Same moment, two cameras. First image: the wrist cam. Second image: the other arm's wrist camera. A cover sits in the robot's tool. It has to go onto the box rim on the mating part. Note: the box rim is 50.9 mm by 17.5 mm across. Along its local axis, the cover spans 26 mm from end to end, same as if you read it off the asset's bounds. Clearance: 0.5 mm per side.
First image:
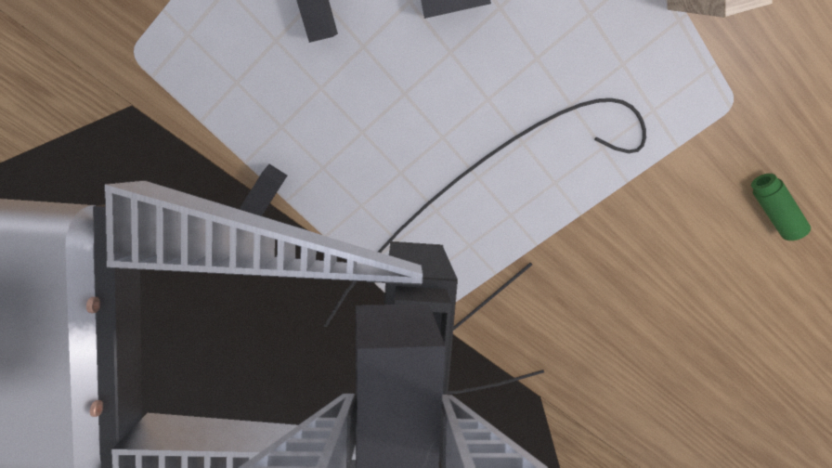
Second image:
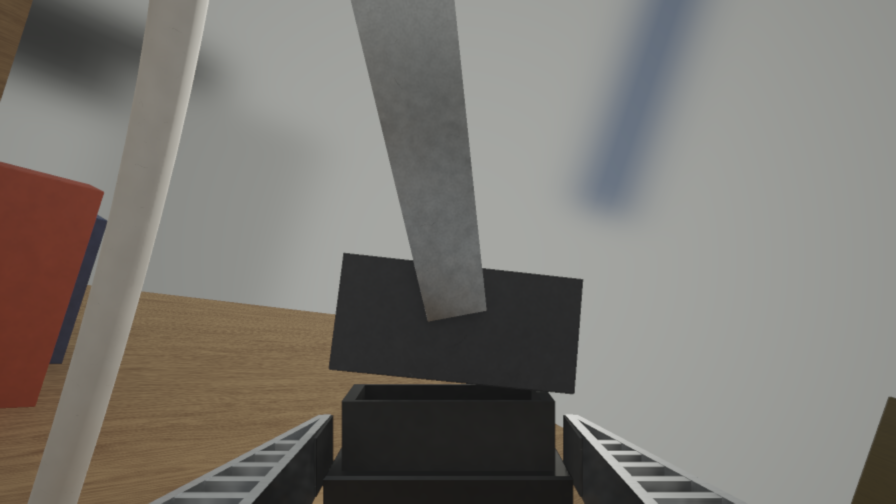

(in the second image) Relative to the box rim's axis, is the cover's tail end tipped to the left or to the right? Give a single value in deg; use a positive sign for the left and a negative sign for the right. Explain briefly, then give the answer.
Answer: Leading end at (449, 377)
10 mm back along its center line: (454, 334)
If it were straight, that would be at (449, 335)
The difference has a component of 4.4 px to the right
At about 4.17 px/mm, that's 4.4 / 4.17 = 1.1 mm
Its tail end leans asin(1.1 / 10) = 6° that way, so its leading end points to the left
Answer: -6

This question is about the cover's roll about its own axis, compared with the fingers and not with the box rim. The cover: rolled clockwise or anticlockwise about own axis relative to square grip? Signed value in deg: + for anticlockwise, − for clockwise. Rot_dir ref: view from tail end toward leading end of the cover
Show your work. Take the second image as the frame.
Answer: Across its leading end, its midline runs from (335, 365) to (562, 388)
Square in the fingers, that would run from (335, 365) to (561, 388)
So it's rolled about 0°
Answer: 0

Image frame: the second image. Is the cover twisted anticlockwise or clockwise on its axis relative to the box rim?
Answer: Anticlockwise

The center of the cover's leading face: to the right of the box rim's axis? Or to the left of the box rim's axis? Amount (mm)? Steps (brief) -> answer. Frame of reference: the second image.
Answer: Leading end at (449, 377), box rim at (448, 392)
Gap along the axis ≈ 5.7 mm
Pushed straight on, it lands at (449, 400)
Its miss has a component of 1.5 px to the right
Scale that way ≈ 4.06 px/mm
Offset = 1.5 / 4.06 = 0.4 mm
Answer: Right, 0.4 mm

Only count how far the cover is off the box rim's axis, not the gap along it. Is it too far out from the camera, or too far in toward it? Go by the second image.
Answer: Too far in toward the camera, 8.2 mm.

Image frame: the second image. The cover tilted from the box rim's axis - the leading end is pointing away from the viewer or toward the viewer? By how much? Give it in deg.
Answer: Toward, 7°

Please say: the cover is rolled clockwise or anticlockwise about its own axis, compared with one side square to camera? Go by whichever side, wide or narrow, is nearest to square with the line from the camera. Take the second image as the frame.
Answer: Anticlockwise
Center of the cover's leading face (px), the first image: (390, 387)
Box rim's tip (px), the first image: (417, 379)
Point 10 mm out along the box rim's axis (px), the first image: (418, 394)
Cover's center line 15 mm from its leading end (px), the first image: (395, 418)
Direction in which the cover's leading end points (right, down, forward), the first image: [-0.13, -0.27, 0.95]
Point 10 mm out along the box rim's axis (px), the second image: (448, 352)
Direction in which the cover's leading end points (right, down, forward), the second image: [-0.10, 0.99, -0.11]
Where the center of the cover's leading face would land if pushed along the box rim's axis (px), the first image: (390, 379)
